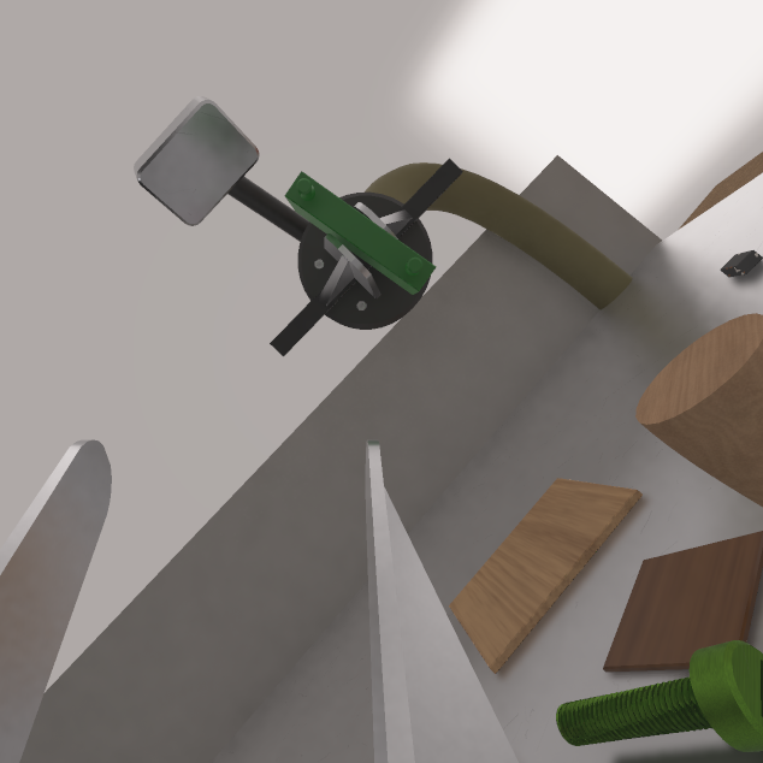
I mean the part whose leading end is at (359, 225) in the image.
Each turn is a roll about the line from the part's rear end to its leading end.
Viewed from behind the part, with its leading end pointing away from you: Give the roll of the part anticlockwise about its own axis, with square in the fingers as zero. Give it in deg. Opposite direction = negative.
-9
